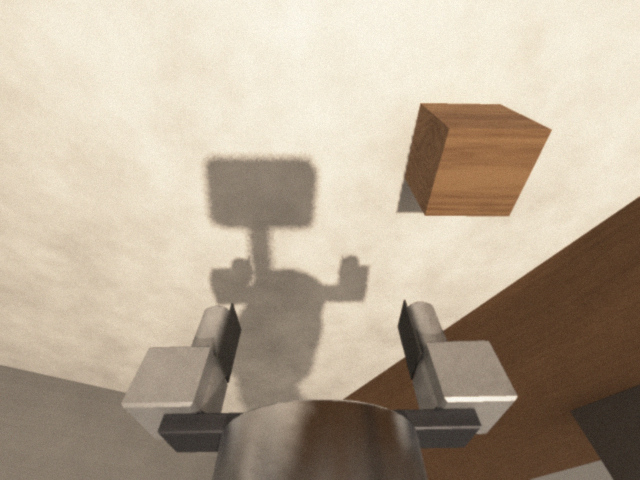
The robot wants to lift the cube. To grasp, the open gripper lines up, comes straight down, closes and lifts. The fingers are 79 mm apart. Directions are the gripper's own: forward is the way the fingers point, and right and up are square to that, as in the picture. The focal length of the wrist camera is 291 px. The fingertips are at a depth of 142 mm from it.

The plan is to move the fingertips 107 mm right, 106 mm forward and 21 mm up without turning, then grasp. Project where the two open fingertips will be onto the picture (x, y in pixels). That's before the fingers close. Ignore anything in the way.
[410, 175] and [519, 173]

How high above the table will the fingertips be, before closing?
39 mm

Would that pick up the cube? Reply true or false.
true

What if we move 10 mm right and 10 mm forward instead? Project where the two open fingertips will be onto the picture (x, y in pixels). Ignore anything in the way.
[260, 300] and [414, 297]

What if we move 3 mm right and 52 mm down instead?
[260, 371] and [392, 368]

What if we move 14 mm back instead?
[231, 342] and [407, 339]

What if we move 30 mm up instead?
[224, 272] and [410, 268]

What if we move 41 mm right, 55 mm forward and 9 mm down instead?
[320, 254] and [441, 251]

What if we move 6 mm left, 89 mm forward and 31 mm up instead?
[247, 176] and [367, 174]

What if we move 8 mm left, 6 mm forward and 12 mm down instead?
[229, 320] and [378, 317]

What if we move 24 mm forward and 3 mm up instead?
[246, 277] and [391, 274]
